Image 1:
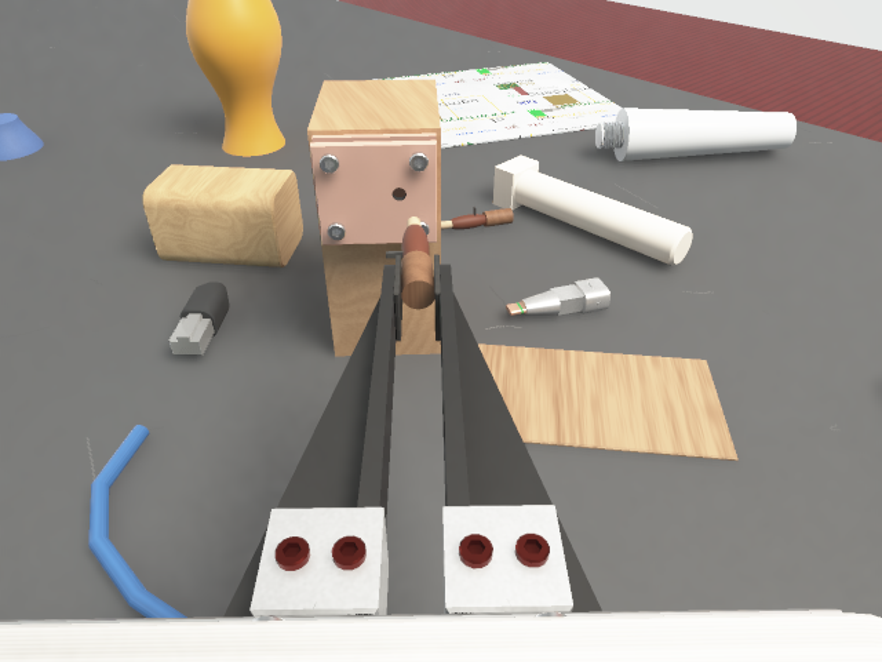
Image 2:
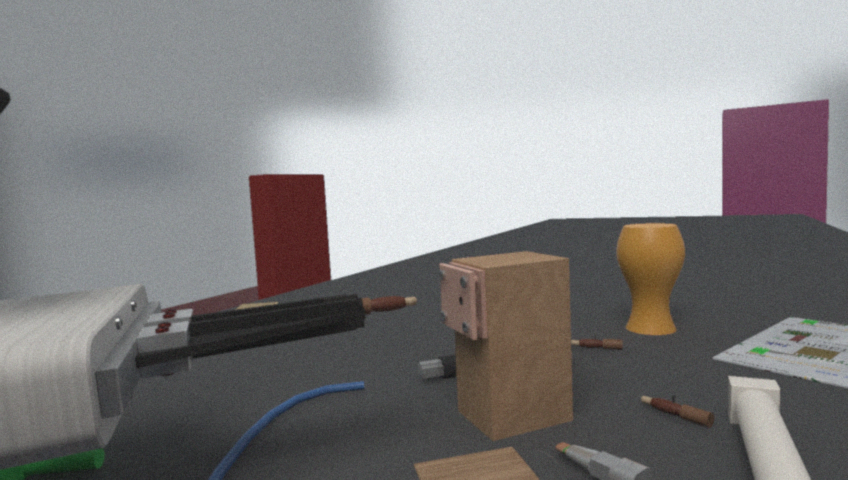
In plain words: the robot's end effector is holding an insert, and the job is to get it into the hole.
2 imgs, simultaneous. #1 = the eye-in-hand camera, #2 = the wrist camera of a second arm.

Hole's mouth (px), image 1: (399, 194)
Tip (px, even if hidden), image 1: (413, 222)
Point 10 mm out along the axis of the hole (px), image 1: (398, 208)
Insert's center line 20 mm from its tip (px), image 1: (416, 257)
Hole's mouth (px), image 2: (460, 300)
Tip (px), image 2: (415, 300)
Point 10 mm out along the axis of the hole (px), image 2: (443, 303)
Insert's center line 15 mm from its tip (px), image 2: (386, 304)
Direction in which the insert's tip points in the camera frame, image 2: [0.92, -0.05, 0.40]
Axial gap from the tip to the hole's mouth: 26.8 mm
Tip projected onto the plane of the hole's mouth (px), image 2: (464, 294)
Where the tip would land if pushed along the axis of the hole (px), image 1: (413, 181)
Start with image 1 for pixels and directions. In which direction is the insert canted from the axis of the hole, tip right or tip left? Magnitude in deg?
1° left
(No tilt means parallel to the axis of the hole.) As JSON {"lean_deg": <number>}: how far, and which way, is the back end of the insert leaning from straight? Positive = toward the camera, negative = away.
{"lean_deg": 2}
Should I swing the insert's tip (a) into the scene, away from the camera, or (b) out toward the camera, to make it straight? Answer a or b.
b
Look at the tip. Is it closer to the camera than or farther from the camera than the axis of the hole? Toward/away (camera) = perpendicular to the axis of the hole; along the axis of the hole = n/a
Closer
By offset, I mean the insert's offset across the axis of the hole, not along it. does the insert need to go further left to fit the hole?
yes
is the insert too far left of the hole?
no
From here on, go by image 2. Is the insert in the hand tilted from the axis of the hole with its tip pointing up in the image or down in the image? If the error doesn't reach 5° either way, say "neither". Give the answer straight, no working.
neither
